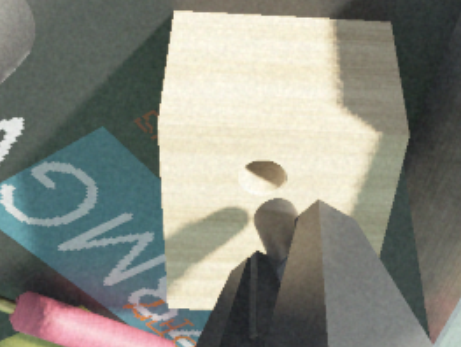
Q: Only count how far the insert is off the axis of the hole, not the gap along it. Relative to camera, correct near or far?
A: Near
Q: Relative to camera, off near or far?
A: Far
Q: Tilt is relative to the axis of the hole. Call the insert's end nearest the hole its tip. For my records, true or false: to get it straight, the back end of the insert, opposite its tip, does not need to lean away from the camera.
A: False
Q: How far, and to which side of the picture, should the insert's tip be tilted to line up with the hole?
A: 13.7° to the right
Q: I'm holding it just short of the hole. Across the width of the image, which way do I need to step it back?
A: To the left.
